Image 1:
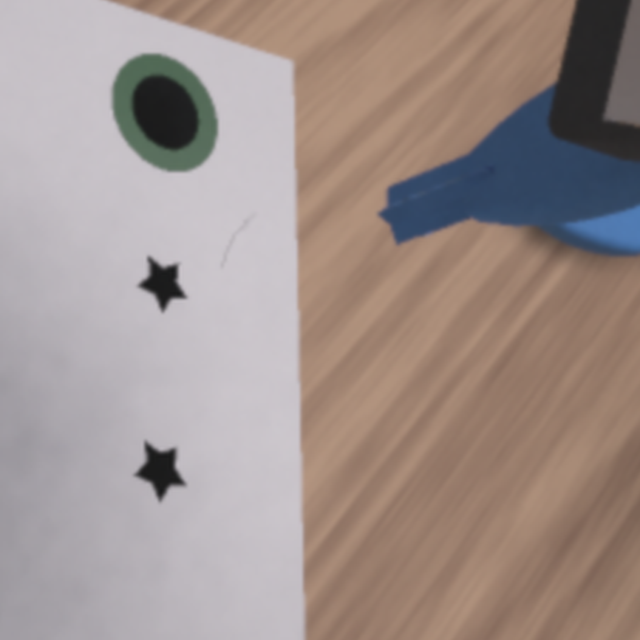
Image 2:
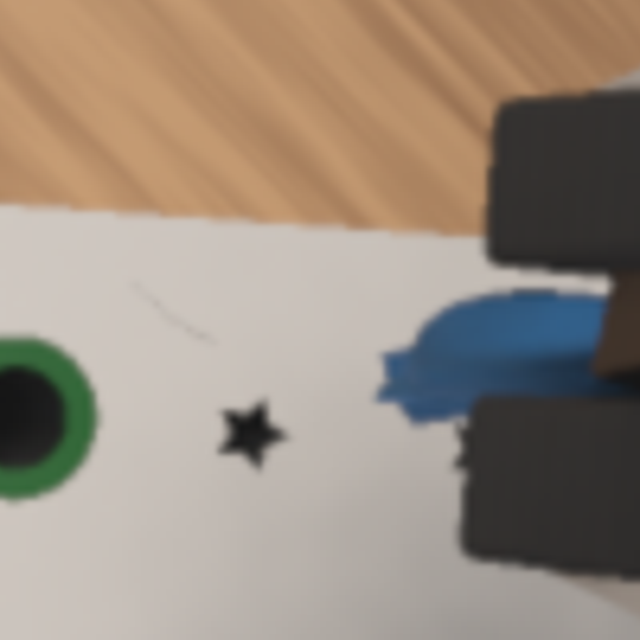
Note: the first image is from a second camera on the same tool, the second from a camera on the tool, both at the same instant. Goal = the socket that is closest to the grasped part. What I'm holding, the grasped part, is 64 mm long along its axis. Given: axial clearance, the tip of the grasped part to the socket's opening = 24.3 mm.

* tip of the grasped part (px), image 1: [398, 217]
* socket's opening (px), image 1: [163, 283]
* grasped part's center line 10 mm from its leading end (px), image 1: [507, 174]
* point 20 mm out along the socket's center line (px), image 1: [318, 208]
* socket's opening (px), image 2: [250, 433]
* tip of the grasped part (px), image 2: [406, 384]
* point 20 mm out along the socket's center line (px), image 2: [353, 445]
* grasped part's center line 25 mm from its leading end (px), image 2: [610, 347]
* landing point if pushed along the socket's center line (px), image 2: [272, 380]
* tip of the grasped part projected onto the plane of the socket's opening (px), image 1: [199, 306]

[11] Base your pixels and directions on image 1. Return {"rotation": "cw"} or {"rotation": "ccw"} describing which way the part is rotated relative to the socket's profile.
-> {"rotation": "cw"}

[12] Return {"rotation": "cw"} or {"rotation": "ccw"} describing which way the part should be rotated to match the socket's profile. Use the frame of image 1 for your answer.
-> {"rotation": "ccw"}

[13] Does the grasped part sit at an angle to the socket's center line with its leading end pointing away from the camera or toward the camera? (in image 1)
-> toward

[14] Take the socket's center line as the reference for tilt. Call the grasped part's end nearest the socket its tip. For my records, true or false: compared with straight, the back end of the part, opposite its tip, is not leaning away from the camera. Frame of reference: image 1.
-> False

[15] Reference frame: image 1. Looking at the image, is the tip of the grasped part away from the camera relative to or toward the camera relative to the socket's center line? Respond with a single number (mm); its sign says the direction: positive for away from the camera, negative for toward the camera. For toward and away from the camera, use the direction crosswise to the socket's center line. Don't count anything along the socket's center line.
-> 2.4

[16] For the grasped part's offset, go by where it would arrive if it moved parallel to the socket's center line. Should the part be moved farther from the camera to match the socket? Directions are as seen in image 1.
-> No

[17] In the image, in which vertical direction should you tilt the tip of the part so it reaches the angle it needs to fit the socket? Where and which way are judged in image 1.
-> Down
